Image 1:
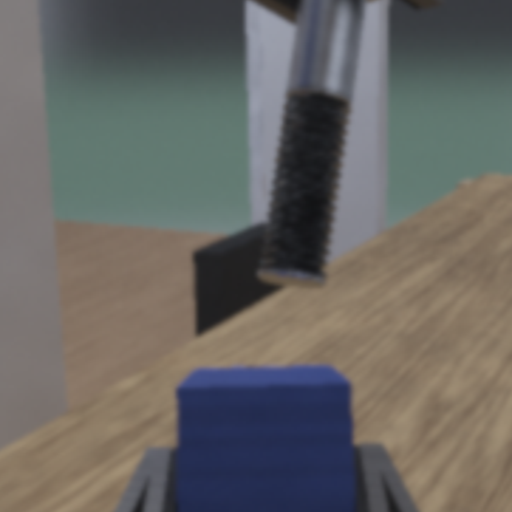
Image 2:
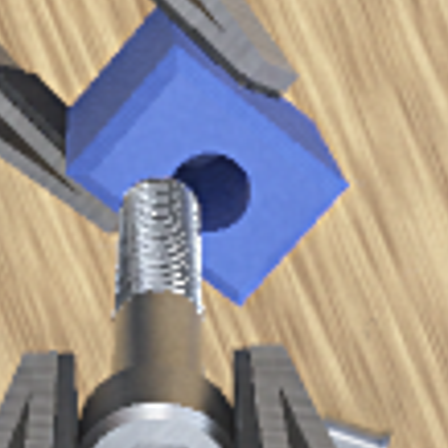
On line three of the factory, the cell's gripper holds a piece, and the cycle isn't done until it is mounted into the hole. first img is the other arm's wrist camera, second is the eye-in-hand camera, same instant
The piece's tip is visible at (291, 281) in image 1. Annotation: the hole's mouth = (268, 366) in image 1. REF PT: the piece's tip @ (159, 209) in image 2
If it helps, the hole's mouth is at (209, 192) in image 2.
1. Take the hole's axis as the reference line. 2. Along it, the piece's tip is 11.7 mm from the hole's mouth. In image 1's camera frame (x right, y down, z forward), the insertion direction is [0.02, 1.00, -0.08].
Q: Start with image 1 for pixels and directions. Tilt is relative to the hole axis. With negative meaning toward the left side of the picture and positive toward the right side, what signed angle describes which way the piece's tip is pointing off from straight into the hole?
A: -10°

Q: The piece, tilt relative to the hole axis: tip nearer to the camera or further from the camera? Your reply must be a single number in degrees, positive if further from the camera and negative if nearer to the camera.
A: -5

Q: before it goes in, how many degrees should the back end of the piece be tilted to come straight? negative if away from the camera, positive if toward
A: +5°

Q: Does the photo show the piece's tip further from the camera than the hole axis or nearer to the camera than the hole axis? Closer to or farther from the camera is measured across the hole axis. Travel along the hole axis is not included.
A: Nearer

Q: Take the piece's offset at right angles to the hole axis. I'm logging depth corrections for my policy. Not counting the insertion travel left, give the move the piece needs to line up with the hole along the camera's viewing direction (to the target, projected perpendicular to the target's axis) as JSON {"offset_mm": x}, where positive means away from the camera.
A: {"offset_mm": 6.4}

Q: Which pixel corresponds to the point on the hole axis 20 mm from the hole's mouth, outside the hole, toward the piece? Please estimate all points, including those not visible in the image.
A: (265, 228)

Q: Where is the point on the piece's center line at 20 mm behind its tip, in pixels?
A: (312, 144)

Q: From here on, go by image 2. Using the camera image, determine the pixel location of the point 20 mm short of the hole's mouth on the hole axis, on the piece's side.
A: (222, 243)

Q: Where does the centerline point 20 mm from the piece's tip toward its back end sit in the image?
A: (158, 294)

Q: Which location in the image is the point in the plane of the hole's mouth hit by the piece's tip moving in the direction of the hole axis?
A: (155, 182)

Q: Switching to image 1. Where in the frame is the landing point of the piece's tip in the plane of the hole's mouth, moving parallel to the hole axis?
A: (293, 366)
